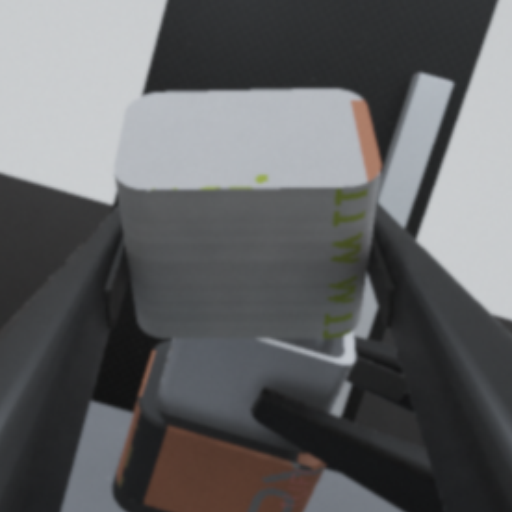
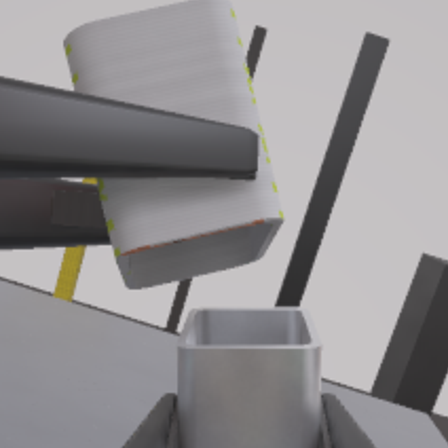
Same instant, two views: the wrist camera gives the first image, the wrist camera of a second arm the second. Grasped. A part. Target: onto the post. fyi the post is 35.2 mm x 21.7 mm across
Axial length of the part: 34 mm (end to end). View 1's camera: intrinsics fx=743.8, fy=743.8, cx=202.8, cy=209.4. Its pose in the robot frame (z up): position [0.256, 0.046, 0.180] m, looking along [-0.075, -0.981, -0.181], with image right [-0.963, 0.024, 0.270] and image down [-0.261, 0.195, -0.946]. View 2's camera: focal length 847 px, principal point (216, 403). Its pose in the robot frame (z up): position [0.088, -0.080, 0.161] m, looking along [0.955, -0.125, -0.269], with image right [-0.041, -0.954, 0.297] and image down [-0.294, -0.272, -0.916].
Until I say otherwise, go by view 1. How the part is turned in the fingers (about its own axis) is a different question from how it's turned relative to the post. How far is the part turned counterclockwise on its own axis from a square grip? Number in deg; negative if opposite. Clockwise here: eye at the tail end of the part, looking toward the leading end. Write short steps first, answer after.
Across its leading end, its midline runs from (141, 284) to (355, 283)
Square in the fingers, that would run from (141, 284) to (355, 283)
So it's rolled about 0°
So: 0
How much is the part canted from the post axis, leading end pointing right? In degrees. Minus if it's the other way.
13
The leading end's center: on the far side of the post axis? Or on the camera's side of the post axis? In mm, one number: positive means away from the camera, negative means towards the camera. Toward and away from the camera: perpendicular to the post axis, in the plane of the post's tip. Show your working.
View 1: leading end at (247, 283), post at (271, 310)
View 2: leading end at (197, 258), post at (248, 325)
Let g be the gap along the axis, d the offset away from view 1's camera, and s the offset to the right in view 1
s ≈ -6.2 mm
In view 1 it looks 3.0 mm out along the axis: 0.83 g + 0.56 d + 0.01 s = 3.0
In view 2 it looks -8.7 mm across the axis (right is positive): 0.99 d - 0.13 s = -8.7
Solving: g = 10.2 mm, d = -9.6 mm
So: -9.6
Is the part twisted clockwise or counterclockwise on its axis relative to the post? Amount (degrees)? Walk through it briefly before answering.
Across its leading end, its midline runs from (141, 284) to (355, 283)
Matched to the post, that would run from (143, 275) to (355, 293)
So it's rolled about 7° counterclockwise
So: Counterclockwise, 7°
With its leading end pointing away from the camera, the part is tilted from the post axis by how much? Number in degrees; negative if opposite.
16
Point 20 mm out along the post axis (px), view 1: (301, 229)
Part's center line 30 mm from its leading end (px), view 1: (245, 155)
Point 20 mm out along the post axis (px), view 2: (249, 201)
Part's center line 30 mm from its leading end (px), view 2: (156, 88)
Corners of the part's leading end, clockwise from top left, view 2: (113, 254), (289, 214), (261, 261), (127, 293)
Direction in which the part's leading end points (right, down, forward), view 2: [0.23, 0.97, 0.00]
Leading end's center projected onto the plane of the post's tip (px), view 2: (198, 317)
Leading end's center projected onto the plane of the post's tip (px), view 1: (232, 325)
